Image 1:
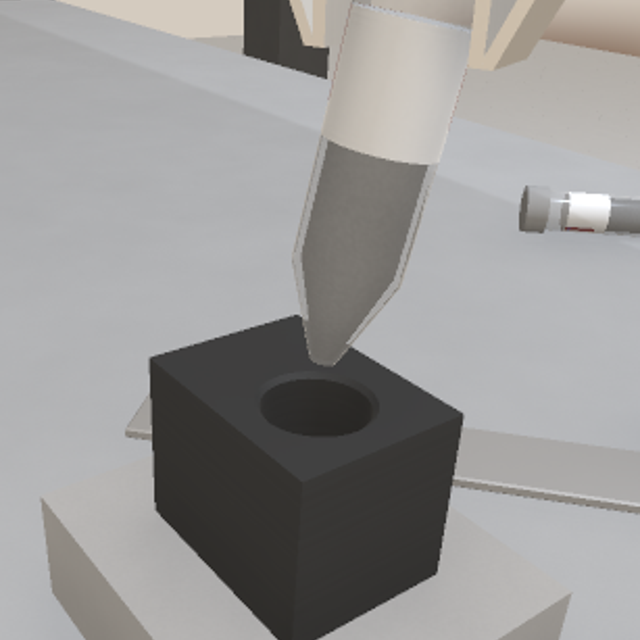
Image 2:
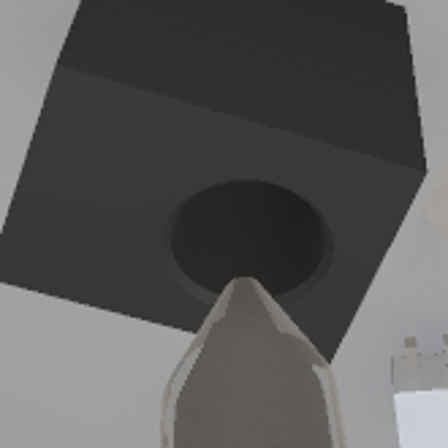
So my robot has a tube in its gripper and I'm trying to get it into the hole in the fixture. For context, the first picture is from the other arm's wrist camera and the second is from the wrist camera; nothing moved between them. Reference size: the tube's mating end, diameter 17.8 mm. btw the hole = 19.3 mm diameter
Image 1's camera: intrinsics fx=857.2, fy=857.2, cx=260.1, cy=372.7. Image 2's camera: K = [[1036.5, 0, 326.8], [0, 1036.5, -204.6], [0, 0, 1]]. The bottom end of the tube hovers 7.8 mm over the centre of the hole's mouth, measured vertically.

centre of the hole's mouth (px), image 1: (316, 402)
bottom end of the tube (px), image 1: (322, 359)
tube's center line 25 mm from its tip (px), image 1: (361, 215)
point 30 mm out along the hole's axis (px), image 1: (328, 233)
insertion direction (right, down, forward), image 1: [-0.03, 0.87, 0.49]
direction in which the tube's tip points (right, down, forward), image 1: [-0.20, 0.87, 0.44]
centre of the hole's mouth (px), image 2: (247, 247)
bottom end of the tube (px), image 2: (243, 293)
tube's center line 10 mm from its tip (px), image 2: (247, 358)
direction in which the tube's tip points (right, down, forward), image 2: [-0.12, -0.24, 0.96]
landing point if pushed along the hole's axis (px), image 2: (247, 241)
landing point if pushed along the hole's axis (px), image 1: (319, 399)

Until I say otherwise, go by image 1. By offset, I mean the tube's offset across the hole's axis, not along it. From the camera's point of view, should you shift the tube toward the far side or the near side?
The near side

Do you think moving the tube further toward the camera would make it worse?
No

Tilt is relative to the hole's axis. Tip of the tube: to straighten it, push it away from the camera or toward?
Away

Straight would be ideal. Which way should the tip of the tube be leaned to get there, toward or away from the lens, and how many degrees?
Away from the lens, 4°

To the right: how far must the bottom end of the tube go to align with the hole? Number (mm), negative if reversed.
-1

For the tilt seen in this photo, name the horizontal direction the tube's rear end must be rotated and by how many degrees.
Left, 10°

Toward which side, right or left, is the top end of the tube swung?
right
